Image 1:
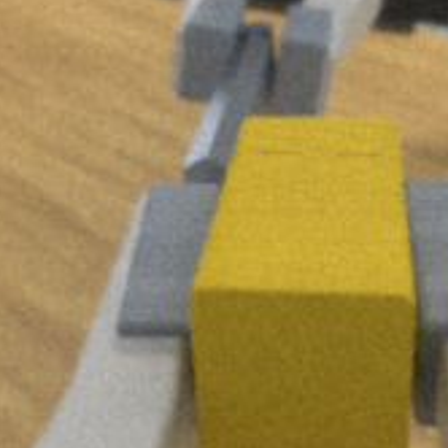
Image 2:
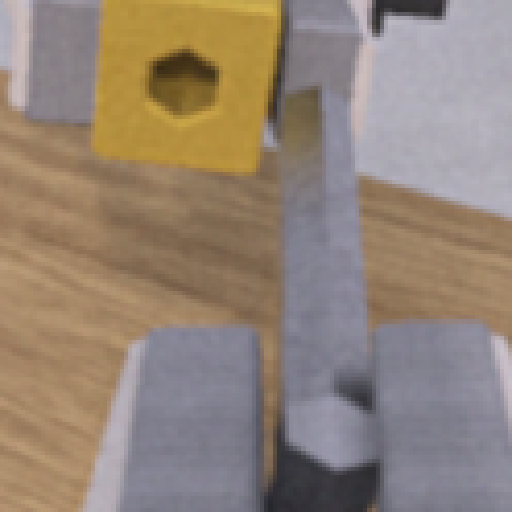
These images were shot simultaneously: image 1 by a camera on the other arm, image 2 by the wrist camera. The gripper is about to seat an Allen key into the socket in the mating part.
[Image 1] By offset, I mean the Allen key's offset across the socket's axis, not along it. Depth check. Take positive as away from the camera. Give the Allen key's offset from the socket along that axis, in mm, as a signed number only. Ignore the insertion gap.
+3
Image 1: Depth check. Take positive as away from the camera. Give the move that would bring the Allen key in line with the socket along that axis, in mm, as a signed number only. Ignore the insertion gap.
-3
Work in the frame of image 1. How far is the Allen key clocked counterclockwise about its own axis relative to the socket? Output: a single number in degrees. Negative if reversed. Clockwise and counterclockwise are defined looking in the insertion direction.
-2.5
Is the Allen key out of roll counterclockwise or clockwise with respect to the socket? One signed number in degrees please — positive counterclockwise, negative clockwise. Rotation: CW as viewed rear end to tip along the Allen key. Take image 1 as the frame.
-2.5
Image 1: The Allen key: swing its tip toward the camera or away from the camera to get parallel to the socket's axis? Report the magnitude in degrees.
0.0 degrees
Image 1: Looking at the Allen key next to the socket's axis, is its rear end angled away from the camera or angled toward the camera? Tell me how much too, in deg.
0.0 degrees
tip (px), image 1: (209, 184)
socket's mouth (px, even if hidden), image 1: (319, 190)
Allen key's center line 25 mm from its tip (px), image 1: (235, 106)
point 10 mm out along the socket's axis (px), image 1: (322, 154)
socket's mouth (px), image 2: (183, 87)
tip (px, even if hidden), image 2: (314, 114)
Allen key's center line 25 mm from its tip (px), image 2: (318, 251)
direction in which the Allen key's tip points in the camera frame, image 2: [0.06, -0.53, 0.84]
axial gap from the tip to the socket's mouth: 2 mm
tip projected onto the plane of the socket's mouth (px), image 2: (314, 107)
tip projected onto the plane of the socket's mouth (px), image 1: (207, 191)
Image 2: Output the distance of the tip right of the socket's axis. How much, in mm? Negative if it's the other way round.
13
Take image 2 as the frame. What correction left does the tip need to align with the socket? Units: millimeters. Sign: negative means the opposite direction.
13
